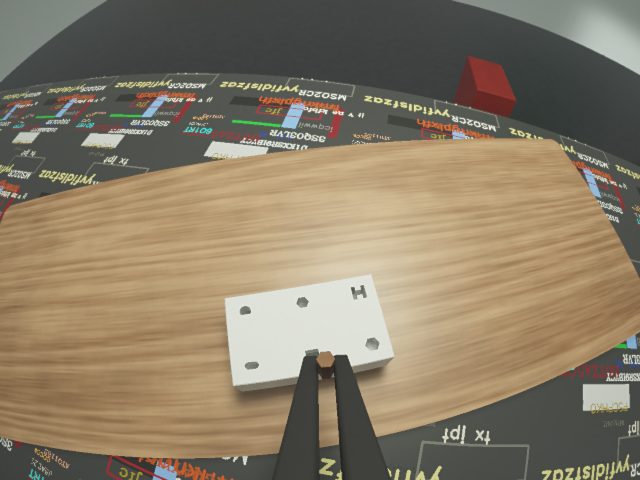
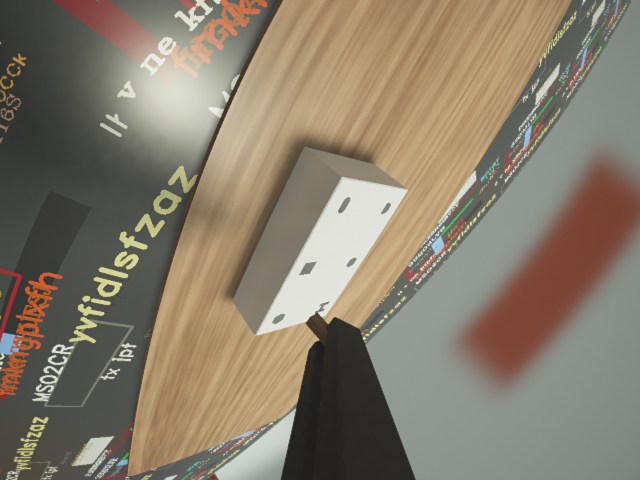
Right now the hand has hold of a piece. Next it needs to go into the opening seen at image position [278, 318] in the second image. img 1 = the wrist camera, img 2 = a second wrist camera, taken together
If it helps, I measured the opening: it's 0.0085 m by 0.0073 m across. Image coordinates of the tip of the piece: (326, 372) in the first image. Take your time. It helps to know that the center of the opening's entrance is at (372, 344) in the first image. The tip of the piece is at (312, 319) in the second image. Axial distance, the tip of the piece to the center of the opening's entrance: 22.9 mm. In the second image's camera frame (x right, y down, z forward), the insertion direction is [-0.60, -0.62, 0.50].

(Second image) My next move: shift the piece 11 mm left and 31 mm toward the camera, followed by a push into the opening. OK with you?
Not yet. That move goes the wrong way. Roll the piece 8.9° counterclockwise, as seen from its rear end. Move the piece 11 mm left and 31 mm away from the camera. Then slide it straight in.
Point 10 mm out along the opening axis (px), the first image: (375, 339)
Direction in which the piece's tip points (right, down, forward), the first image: [0.02, 0.53, 0.85]
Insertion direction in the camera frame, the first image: [-0.01, 0.54, 0.84]
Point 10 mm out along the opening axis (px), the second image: (290, 334)
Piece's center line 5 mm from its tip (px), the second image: (320, 328)
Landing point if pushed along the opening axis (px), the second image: (279, 278)
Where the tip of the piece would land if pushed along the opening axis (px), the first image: (324, 380)
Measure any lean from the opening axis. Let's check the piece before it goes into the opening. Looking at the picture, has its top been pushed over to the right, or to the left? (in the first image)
Left
